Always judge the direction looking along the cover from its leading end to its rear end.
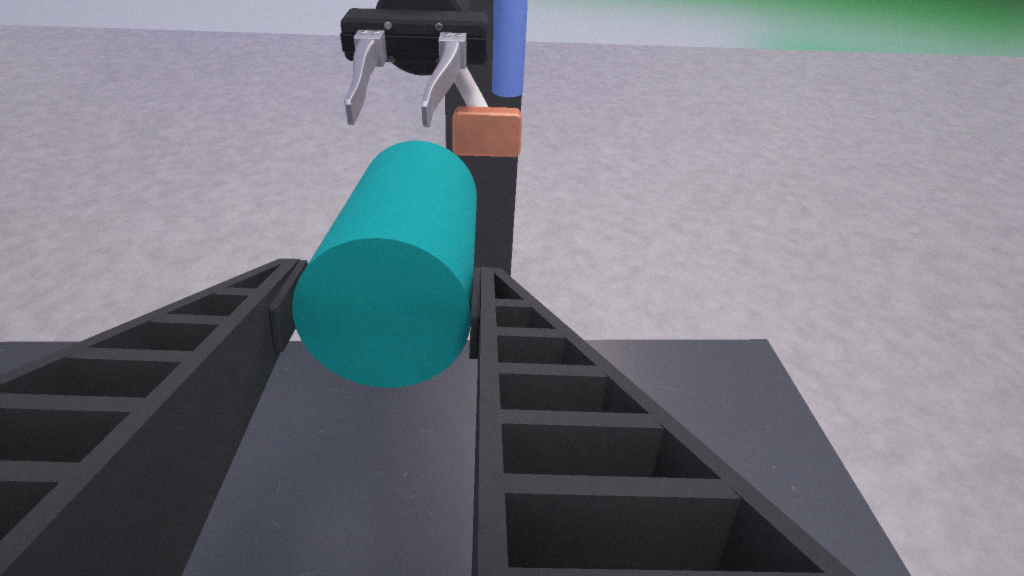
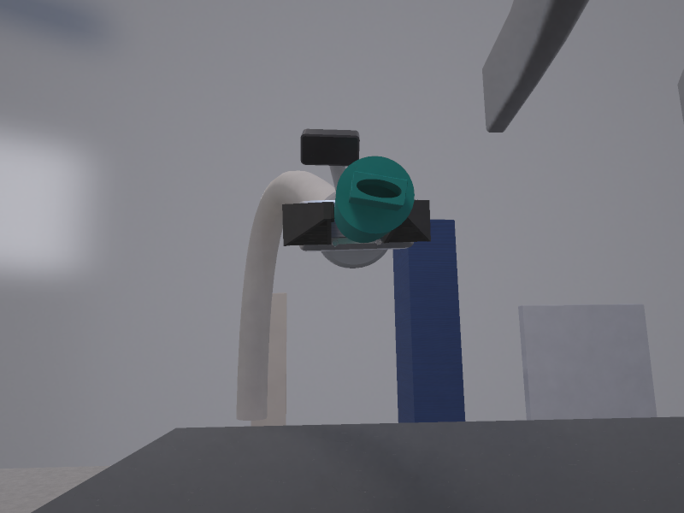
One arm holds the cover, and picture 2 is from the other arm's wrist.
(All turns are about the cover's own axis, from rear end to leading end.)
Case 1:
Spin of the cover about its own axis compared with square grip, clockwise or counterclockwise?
Clockwise
